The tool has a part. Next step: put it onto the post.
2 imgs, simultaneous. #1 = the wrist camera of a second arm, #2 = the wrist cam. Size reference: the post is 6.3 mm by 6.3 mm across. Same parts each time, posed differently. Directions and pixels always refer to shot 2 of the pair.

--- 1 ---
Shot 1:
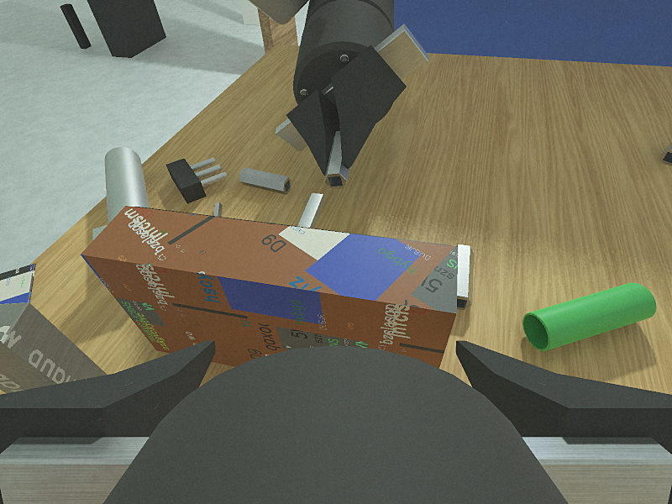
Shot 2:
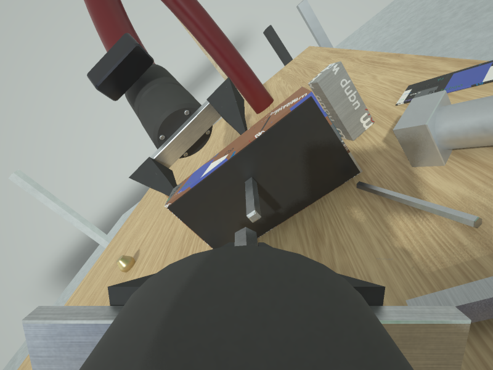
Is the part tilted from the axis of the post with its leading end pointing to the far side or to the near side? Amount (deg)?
Far side, 8 deg
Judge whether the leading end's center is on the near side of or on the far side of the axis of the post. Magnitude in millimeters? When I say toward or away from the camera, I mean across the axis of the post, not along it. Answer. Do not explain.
Far side, 3 mm
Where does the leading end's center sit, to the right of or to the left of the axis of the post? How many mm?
Left, 5 mm
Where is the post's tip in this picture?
(253, 217)
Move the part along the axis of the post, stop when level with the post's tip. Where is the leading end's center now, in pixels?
(245, 222)

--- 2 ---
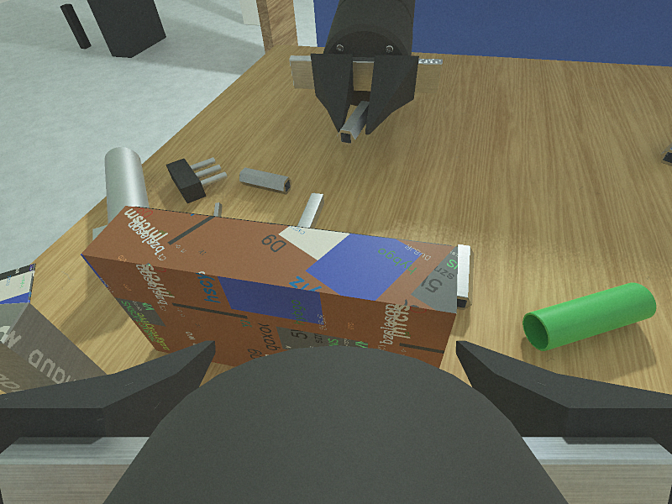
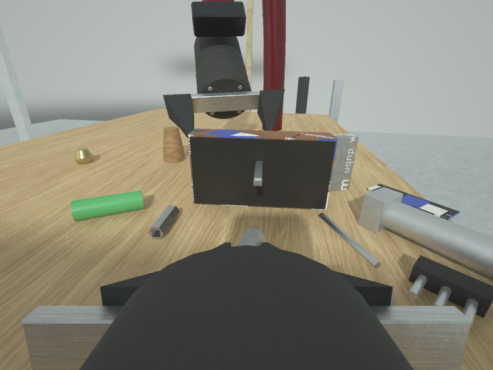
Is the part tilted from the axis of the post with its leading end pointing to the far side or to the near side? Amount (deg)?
Far side, 3 deg
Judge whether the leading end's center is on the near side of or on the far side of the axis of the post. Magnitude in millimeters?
Far side, 4 mm
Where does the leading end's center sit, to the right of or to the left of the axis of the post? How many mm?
0 mm
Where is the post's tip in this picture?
(257, 182)
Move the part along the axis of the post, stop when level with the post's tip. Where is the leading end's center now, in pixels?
(257, 187)
